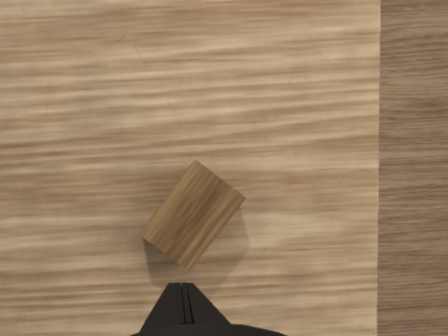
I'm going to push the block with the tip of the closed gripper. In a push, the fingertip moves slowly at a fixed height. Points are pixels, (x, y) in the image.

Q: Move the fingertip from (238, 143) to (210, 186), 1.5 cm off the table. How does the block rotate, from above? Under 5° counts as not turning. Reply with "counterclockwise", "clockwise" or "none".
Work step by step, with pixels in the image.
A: In the image, it goes mostly down.
The center of mass is at (190, 215).
The push's line passes through the center of mass.
Pushing down, through the center of mass, slides it with almost no turn.
Answer: none
